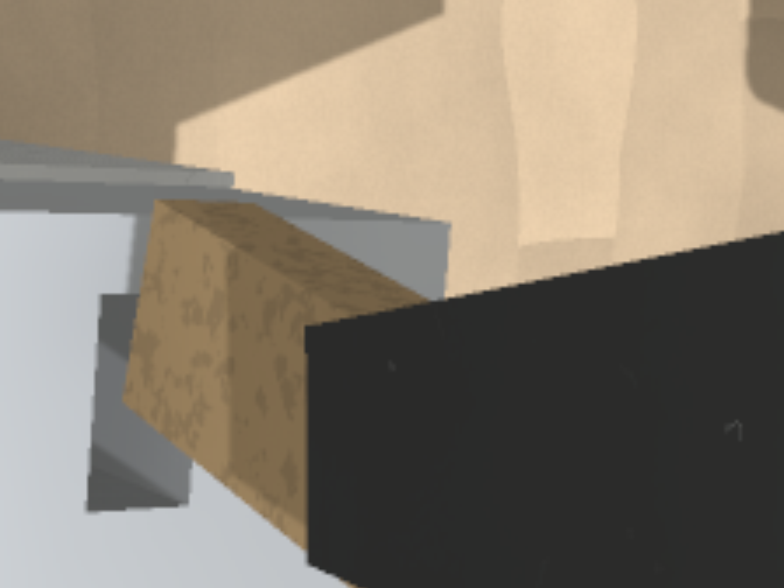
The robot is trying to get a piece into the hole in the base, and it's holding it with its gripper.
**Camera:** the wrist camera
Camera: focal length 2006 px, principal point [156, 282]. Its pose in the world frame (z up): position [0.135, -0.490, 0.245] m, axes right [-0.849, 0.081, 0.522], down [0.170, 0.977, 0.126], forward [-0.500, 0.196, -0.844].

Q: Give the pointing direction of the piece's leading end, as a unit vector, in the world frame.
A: [-0.09, -0.17, -0.98]
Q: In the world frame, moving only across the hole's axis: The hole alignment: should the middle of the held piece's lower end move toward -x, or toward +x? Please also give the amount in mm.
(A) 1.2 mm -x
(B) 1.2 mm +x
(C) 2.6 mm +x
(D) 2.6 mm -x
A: C
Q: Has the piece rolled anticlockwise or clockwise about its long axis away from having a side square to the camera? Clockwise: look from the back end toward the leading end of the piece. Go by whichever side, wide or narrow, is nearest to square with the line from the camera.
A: Anticlockwise
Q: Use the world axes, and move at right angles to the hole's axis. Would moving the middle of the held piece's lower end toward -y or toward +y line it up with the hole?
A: +y
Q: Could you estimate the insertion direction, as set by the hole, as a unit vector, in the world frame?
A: [0.00, 0.00, -1.00]
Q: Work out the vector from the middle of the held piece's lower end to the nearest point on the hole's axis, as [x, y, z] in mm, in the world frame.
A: [2.6, 9.1, 0.0]
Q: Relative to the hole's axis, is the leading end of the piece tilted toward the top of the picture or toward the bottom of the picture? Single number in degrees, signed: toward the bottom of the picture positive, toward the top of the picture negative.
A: -11.0
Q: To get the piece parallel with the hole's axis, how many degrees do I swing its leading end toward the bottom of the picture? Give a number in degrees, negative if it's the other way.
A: 11.0
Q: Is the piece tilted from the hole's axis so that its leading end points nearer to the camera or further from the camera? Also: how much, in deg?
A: Further, 1.0°
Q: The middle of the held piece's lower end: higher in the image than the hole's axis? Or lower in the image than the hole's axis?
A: Higher
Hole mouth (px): [145, 402]
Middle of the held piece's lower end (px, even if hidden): [182, 299]
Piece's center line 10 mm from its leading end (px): [239, 337]
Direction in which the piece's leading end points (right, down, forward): [-0.45, -0.30, 0.84]
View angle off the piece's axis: 33.4°
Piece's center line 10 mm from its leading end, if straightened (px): [248, 315]
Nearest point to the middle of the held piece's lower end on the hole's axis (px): [165, 408]
